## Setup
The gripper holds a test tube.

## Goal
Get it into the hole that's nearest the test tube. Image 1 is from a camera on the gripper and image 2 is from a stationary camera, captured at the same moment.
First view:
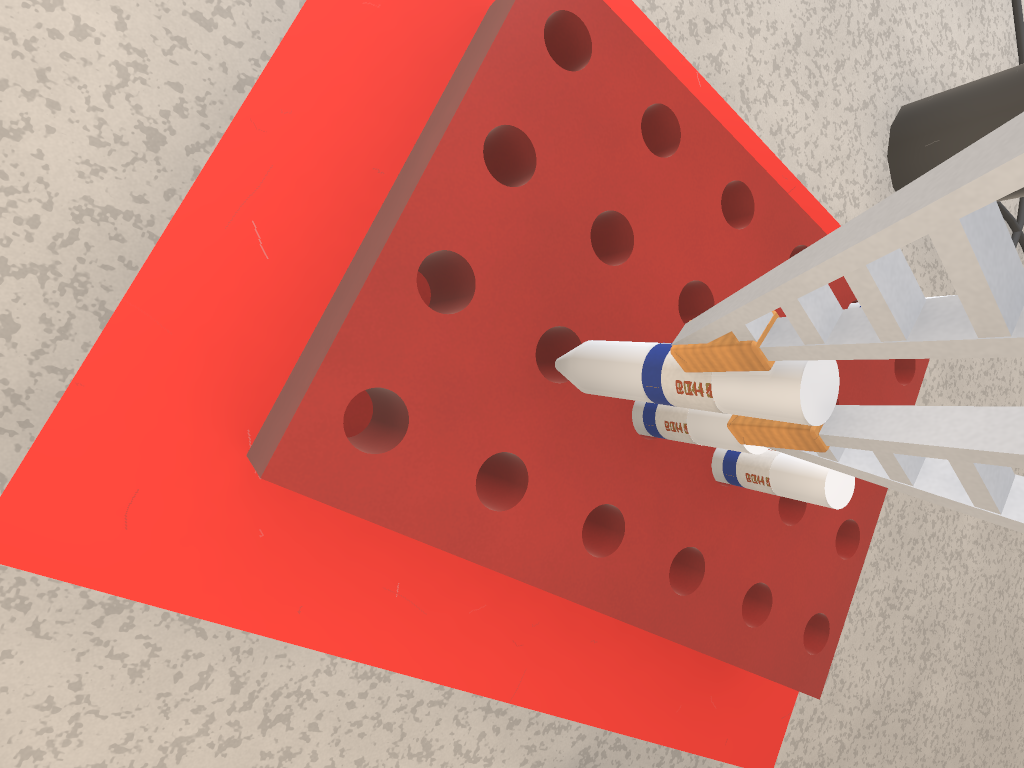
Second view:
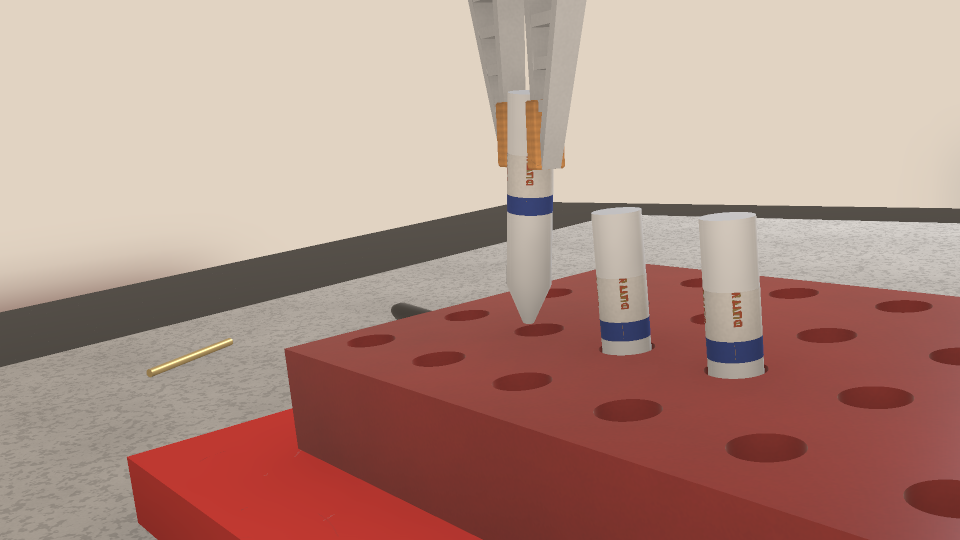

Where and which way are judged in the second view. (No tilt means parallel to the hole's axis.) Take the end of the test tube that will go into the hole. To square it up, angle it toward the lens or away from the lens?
Toward the lens
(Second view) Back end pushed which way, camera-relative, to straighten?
Away from the camera.
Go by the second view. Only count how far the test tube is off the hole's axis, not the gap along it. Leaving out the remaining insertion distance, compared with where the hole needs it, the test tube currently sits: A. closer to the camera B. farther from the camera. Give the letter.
A
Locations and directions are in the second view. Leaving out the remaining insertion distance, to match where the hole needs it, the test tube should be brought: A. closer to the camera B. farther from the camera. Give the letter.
B
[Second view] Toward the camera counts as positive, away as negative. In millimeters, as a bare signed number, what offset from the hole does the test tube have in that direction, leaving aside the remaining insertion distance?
1.4
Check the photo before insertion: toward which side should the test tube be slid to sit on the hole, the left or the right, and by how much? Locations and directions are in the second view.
The right, 2.7 mm
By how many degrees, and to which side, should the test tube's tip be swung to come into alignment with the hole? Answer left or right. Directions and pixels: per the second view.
6 degrees, right
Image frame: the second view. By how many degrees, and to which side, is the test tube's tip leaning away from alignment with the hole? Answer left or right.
6 degrees, left
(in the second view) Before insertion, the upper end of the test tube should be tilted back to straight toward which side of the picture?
Left
